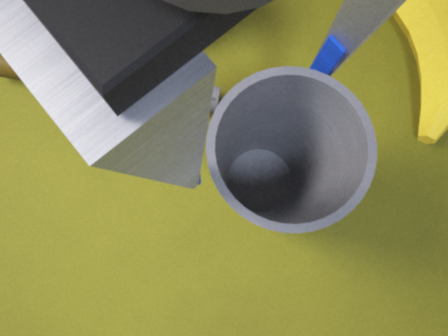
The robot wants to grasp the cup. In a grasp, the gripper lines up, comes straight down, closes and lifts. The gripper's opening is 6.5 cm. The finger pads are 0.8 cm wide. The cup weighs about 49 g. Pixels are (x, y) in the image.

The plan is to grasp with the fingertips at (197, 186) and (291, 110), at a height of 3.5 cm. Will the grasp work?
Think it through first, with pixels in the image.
Way in: clear.
The fingers overlap it by 4.8 cm from their tips.
Width at the pads: 5.7 cm
Once gripped, the pads press on it about 20° from head-on.
Weight: about 49 g
Center of mass: (270, 169), 1.7 cm horizontally from the middle of where it's gripped
The pads can hold that.
Answer: Yes.
